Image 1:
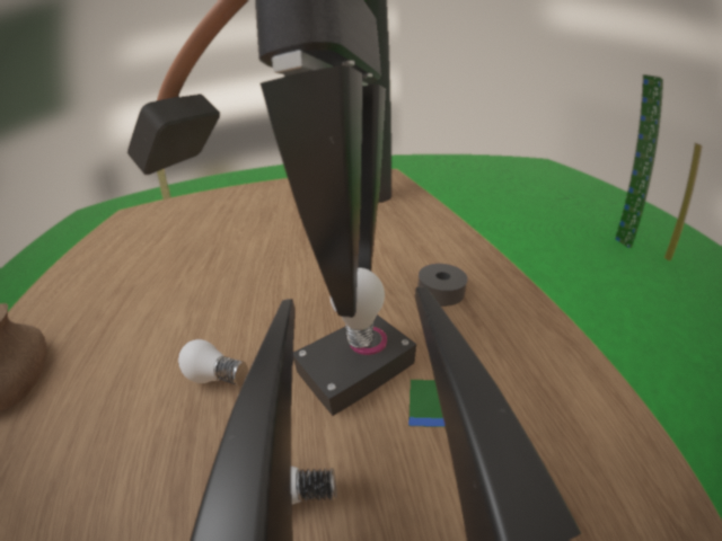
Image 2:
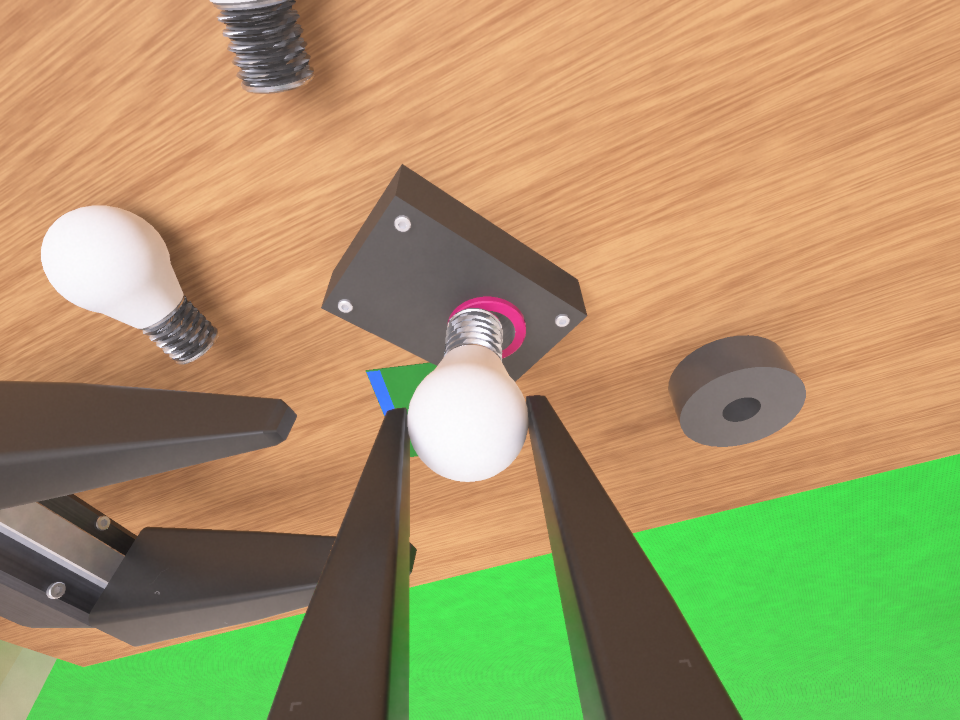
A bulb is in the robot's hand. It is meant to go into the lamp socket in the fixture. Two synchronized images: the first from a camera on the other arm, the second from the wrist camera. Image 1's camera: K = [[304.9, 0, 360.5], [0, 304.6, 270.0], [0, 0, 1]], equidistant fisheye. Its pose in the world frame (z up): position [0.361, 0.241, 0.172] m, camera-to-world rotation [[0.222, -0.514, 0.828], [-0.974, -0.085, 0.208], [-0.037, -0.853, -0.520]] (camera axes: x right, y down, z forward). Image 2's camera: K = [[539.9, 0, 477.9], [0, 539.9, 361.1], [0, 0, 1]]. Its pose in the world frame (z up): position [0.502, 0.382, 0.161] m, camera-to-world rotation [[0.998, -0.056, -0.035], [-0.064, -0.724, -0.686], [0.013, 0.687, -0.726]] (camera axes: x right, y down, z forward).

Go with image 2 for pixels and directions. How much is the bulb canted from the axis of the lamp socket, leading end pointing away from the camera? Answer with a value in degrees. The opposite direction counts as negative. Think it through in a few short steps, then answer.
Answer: If it were straight, the bulb would be seen about 40° from end-on
It's seen about 40° from end-on
Its rear end leans 40 - 40 = 0°
Answer: 0

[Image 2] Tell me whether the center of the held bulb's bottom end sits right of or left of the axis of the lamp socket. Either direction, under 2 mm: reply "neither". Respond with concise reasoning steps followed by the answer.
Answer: Leading end at (475, 328), lamp socket at (486, 333)
Gap along the axis ≈ 2.2 mm
Pushed straight in, it lands at (475, 323)
Its miss has a component of 11.2 px left
Scale that way ≈ 3.26 px/mm
Offset = 11.2 / 3.26 = 3.4 mm
Answer: Left

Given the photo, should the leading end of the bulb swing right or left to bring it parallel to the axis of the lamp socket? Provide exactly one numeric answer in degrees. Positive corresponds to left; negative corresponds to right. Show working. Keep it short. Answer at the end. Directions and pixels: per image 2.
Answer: Leading end at (475, 328)
50 mm back along its center line: (464, 465)
If it were straight, that would be at (477, 465)
The difference has a component of 12.6 px left
At about 4.28 px/mm, that's 12.6 / 4.28 = 2.9 mm
Its rear end leans asin(2.9 / 50) = 3° that way, so its leading end points right
Answer: 3

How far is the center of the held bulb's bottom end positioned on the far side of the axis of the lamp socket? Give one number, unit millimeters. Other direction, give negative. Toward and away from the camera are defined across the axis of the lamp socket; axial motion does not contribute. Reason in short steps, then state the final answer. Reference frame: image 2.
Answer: Image 2: leading end at (475, 328), lamp socket at (486, 333)
Image 1: leading end at (360, 338), lamp socket at (368, 338)
Let g be the gap along the axis, d the offset away from image 2's camera, and s the offset to the right in image 2
s ≈ -3.4 mm
In image 2 it looks -1.6 mm out along the axis: 0.65 g + 0.76 d + 0.01 s = -1.6
In image 1 it looks 0.0 mm out along the axis: 0.72 g - 0.18 d + 0.67 s = 0.0
Solving: g = 2.2 mm, d = -3.9 mm
Answer: -3.9

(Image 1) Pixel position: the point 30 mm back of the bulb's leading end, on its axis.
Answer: (357, 303)

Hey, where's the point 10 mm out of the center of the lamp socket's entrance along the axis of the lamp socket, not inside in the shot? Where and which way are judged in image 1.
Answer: (367, 327)

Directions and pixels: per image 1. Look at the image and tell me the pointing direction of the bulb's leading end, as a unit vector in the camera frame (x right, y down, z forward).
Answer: [0.05, 0.82, 0.57]

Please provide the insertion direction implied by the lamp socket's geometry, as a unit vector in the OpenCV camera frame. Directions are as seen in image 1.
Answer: [0.04, 0.85, 0.52]

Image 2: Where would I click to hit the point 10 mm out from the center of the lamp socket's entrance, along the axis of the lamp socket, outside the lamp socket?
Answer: (487, 355)

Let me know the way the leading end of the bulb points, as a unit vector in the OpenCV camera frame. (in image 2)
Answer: [0.05, -0.69, 0.72]

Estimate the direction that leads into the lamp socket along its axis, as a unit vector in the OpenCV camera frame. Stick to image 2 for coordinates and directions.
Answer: [-0.01, -0.69, 0.73]

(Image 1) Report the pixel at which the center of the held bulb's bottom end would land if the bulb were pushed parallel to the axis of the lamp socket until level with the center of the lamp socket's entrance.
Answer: (360, 341)

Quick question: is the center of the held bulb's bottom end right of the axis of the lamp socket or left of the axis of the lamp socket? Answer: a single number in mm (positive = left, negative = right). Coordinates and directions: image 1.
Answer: 4.8

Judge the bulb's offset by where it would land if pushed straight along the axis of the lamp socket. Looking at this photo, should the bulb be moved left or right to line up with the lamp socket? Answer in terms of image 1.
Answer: It should be moved right.
